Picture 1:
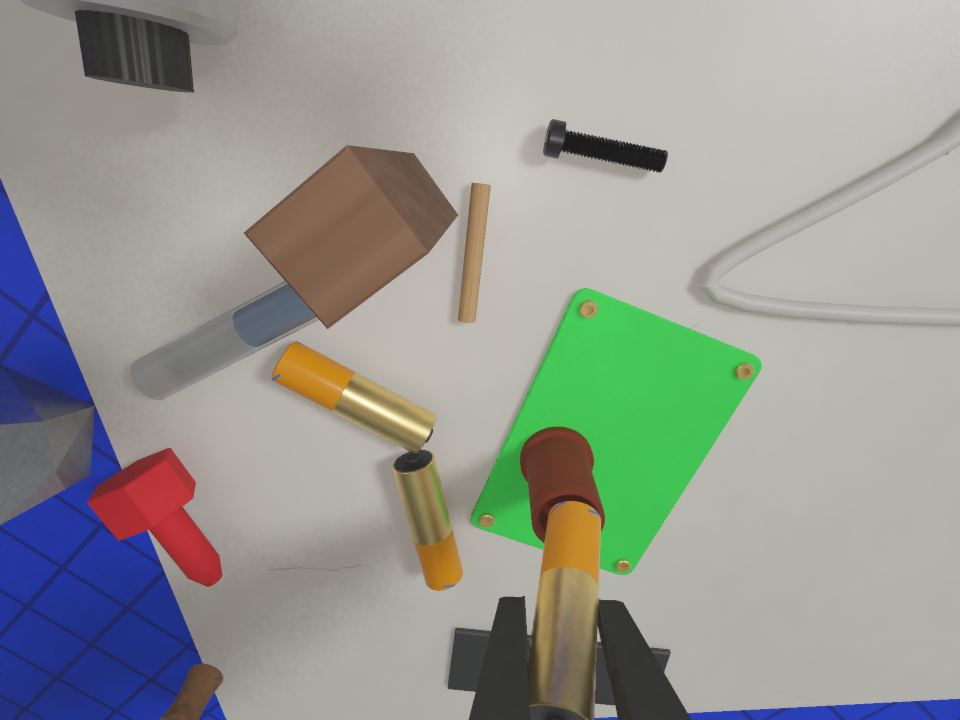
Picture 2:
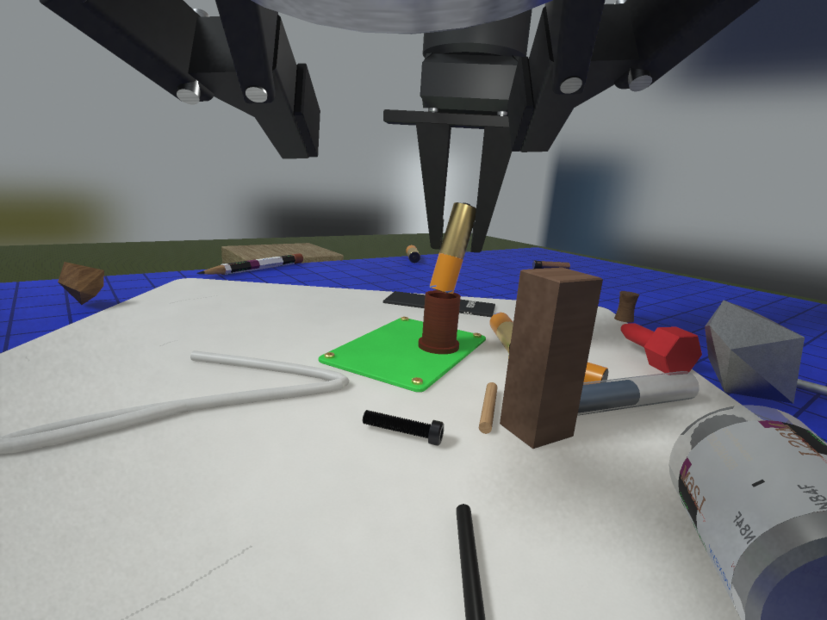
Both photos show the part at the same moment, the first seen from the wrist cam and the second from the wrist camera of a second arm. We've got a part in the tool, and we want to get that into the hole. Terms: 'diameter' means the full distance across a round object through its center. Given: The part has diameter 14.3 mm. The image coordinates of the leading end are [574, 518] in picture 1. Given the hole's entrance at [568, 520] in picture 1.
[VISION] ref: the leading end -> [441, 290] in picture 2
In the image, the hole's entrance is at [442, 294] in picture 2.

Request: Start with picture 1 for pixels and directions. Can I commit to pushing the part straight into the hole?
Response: No. Swing the part's rear end 14° to the right and 10° nearer to the camera, pivoting on its leading end. Move the part 1.9 mm to the left and 2.8 mm further from the camera. Then guide it straight in.
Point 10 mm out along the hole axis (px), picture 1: [573, 545]
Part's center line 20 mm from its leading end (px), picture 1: [568, 583]
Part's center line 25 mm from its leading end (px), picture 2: [453, 248]
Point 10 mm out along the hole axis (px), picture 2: [444, 277]
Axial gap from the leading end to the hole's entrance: 2.9 mm
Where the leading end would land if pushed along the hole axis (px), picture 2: [440, 295]
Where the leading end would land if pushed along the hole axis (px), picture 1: [573, 511]
